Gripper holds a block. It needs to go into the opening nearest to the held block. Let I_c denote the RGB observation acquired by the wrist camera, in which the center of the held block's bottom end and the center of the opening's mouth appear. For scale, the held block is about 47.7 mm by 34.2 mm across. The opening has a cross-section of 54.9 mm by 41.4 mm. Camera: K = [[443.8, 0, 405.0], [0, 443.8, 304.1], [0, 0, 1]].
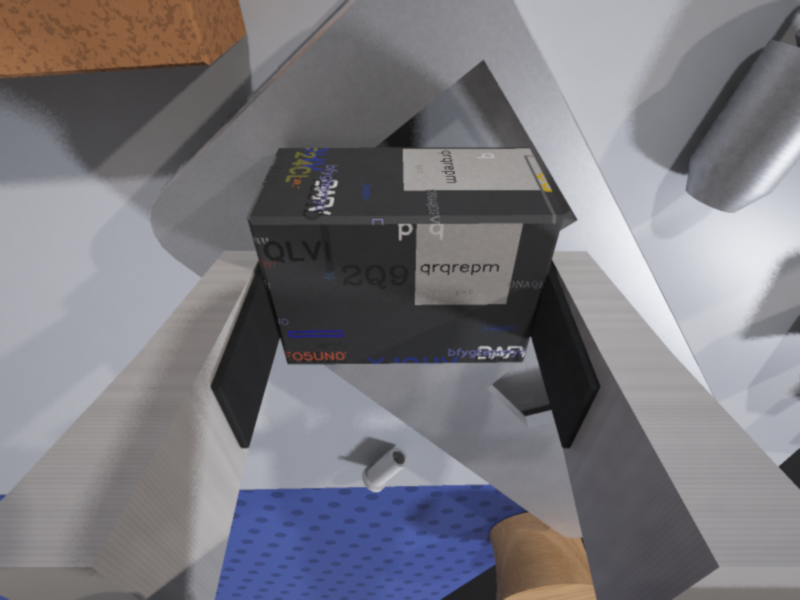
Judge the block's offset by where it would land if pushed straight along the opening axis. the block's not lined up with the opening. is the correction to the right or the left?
to the right

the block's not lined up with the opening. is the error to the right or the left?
to the left

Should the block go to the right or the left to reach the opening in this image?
The right

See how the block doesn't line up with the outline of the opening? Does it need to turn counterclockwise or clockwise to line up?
counterclockwise

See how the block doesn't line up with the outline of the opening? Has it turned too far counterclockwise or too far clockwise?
clockwise

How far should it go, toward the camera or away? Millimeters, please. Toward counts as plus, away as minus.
-3 mm

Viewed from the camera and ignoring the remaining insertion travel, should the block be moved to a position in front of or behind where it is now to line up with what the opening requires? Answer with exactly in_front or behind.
behind

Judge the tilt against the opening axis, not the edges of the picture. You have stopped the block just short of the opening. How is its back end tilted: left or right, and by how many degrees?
Left, 2°

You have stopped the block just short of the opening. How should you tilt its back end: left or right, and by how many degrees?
Right, 2°

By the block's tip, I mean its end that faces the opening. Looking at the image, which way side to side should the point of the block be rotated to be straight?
Left

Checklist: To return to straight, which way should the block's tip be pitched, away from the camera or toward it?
The tip should be pitched 2° away from the camera.

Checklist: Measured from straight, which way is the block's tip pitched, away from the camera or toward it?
The tip is pitched 2° toward the camera.

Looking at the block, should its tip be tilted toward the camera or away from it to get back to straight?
away
